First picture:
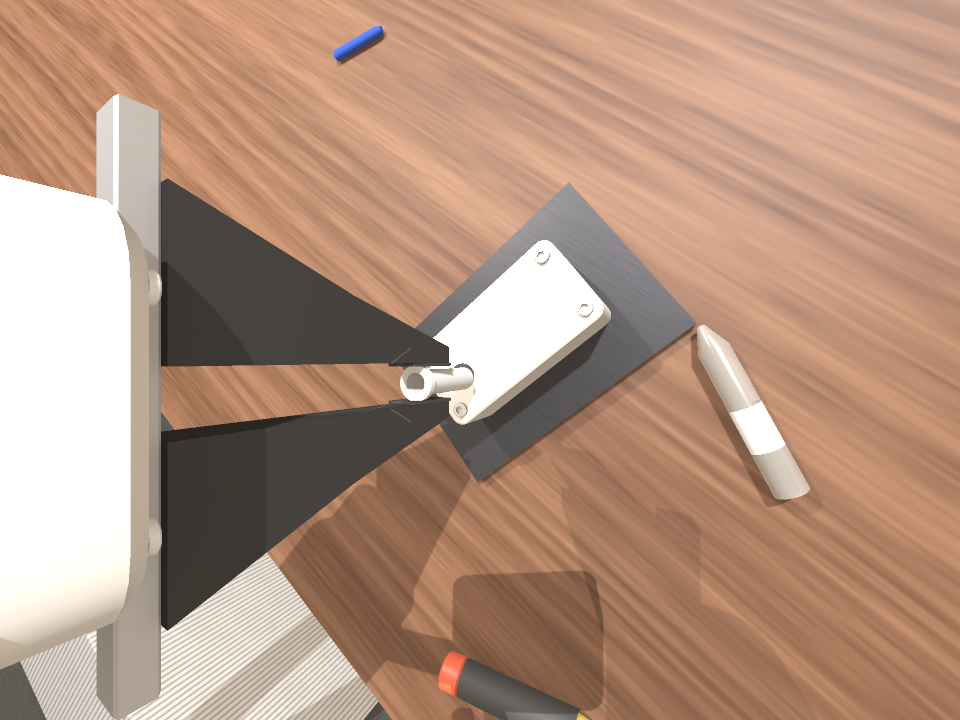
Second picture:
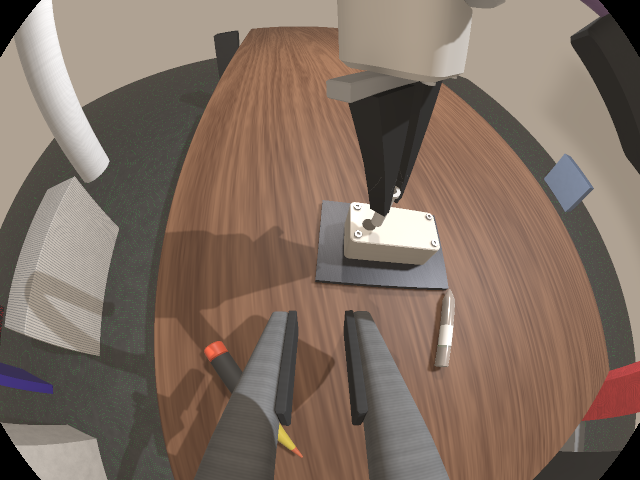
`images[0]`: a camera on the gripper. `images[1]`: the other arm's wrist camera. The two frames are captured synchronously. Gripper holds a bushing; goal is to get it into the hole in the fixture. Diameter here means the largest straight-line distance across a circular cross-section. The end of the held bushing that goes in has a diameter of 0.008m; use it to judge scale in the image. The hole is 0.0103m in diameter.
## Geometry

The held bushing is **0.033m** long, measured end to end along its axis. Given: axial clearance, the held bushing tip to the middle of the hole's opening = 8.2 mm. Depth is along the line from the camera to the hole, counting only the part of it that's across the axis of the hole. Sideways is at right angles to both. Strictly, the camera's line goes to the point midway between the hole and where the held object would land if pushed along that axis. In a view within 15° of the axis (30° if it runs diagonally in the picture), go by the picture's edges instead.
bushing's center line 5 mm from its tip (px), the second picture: [378, 217]
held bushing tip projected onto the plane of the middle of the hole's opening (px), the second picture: [373, 228]
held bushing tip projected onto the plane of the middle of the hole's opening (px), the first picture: [472, 377]
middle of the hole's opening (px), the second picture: [369, 224]
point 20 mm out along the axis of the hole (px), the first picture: [437, 378]
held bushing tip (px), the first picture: [463, 378]
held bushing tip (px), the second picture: [376, 222]
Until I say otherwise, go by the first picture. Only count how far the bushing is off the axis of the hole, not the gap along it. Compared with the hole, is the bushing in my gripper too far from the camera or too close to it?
It's too close to the camera.
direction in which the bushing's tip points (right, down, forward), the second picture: [-0.08, 0.51, 0.86]
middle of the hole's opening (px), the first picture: [462, 376]
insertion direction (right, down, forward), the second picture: [-0.08, 0.51, 0.86]
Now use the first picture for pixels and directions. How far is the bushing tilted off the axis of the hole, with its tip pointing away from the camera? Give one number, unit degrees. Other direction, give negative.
0.0
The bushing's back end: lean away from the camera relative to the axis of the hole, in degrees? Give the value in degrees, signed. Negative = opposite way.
0.0
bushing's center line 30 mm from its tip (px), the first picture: [420, 382]
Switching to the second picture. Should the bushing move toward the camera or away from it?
away
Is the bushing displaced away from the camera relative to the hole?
No
